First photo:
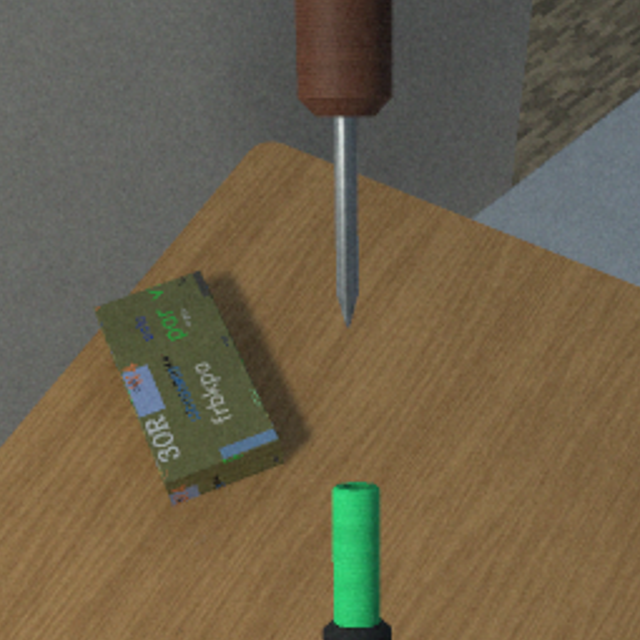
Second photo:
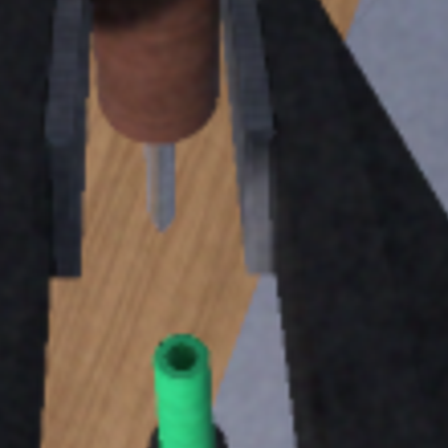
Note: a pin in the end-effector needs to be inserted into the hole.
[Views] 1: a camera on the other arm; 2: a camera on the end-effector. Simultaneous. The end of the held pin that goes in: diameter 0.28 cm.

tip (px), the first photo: (348, 327)
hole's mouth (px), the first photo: (355, 486)
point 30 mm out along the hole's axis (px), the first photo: (353, 240)
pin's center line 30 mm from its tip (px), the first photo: (344, 62)
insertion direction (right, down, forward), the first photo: [0.02, 0.96, 0.27]
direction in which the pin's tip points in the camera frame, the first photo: [0.02, 0.92, 0.39]
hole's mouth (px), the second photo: (181, 356)
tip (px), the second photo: (162, 232)
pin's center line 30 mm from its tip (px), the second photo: (157, 68)
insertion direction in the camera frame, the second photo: [0.07, 0.76, 0.65]
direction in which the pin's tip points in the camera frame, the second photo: [0.04, 0.67, 0.74]
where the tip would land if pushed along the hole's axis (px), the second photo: (170, 340)
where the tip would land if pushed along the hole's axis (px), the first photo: (350, 482)
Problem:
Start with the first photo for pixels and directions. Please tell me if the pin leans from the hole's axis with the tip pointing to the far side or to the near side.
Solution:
far side
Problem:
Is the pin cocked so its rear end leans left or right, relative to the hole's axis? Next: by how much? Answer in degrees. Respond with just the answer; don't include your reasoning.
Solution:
0°
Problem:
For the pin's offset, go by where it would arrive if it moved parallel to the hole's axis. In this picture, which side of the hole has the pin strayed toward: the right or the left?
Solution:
It has strayed toward the left.
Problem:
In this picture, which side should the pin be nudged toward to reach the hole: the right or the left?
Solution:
It should be nudged toward the right.
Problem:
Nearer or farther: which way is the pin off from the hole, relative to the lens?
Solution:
Farther
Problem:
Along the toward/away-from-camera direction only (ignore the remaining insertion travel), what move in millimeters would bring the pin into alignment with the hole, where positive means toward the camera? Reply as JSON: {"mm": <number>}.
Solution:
{"mm": 2.2}
